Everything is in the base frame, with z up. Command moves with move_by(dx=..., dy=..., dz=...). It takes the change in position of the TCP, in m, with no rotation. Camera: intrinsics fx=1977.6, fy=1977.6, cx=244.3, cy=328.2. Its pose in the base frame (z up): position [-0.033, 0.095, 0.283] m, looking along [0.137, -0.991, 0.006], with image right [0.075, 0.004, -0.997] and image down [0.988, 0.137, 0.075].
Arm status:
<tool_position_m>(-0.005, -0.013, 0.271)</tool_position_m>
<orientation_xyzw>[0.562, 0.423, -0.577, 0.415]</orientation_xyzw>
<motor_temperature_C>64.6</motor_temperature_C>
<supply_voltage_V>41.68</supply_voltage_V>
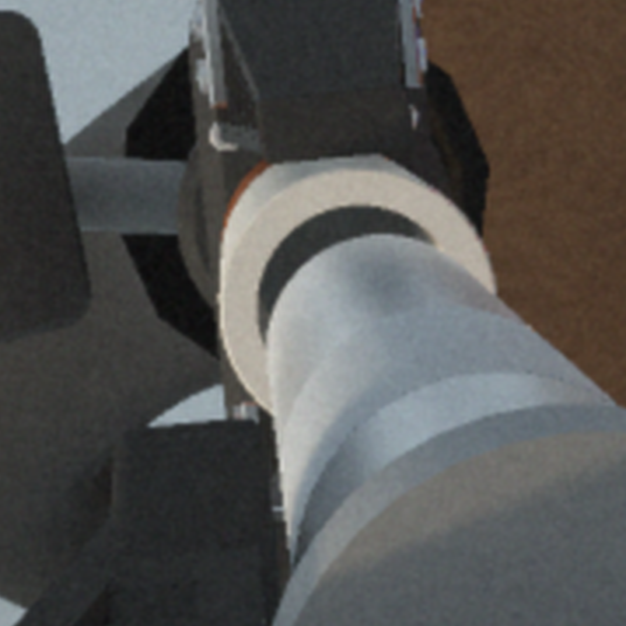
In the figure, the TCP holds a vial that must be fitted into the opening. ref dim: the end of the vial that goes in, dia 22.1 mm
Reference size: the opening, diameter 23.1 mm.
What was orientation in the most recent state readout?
[0.562, 0.423, -0.577, 0.415]
